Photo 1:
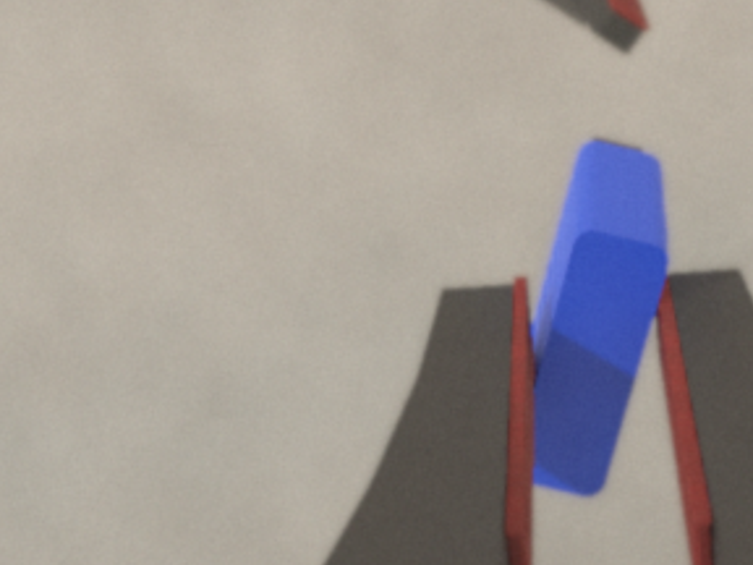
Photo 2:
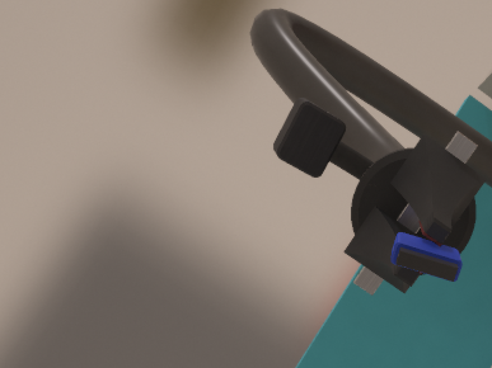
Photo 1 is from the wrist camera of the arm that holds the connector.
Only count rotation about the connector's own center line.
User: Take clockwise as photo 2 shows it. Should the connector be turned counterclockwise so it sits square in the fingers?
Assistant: No
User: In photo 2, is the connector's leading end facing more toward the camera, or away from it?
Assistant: Toward
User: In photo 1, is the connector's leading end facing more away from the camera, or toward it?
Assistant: Away
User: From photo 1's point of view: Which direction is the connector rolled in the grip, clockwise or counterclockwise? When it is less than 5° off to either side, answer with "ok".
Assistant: Clockwise
